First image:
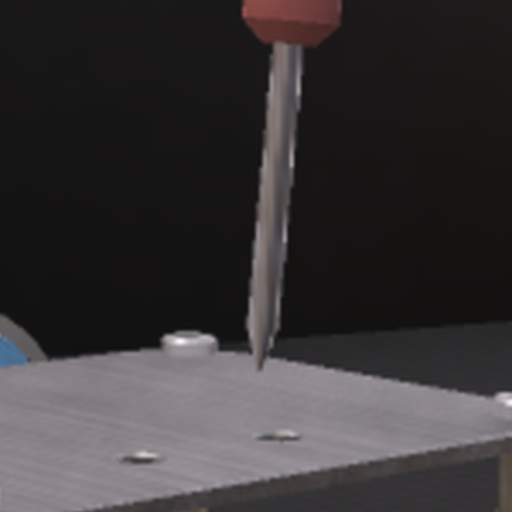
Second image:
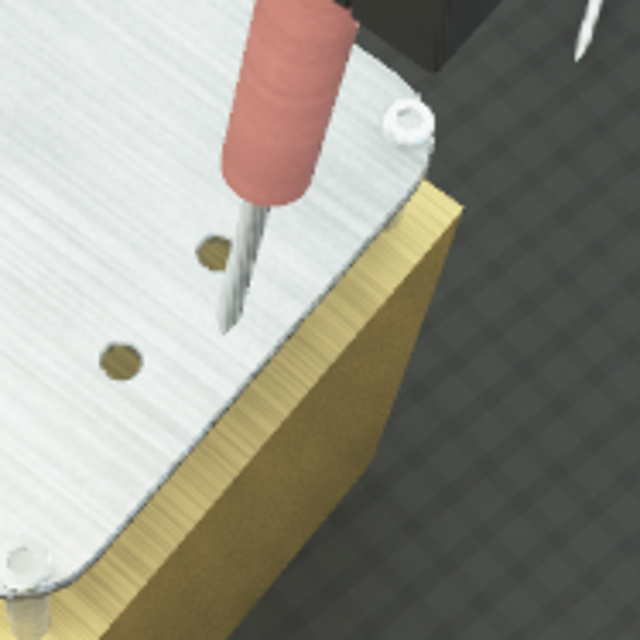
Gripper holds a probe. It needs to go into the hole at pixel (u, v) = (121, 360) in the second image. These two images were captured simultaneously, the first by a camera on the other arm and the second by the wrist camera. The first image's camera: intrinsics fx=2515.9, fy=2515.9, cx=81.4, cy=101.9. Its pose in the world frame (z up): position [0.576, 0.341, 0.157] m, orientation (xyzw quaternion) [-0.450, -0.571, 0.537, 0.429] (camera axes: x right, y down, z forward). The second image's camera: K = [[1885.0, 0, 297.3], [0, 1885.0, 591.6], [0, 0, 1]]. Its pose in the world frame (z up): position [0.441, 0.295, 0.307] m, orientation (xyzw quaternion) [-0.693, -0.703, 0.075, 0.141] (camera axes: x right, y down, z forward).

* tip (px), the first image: (258,372)
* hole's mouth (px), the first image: (139,458)
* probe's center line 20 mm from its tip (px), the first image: (278,152)
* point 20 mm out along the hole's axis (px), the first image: (141,241)
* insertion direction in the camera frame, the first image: [-0.01, 1.00, 0.06]
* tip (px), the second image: (222,334)
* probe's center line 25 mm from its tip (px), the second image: (256,207)
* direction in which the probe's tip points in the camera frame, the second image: [-0.16, 0.36, 0.92]
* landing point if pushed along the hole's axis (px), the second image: (218,366)
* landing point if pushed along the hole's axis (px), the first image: (257,465)

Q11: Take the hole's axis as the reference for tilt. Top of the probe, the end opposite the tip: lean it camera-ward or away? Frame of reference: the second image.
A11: Camera-ward

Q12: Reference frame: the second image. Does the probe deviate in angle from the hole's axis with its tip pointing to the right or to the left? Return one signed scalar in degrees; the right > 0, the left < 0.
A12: -4

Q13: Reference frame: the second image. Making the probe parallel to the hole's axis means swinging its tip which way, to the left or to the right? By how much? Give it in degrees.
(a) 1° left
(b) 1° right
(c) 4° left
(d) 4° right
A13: d

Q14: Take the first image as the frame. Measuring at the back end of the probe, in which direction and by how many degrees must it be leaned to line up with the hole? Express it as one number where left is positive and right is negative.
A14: +5°

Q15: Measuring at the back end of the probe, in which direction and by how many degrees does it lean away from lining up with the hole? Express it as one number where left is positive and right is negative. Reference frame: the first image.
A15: -5°

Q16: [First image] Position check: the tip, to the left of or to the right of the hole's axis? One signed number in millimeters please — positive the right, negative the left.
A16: 11

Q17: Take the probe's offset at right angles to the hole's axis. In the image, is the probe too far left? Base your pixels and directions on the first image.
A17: No
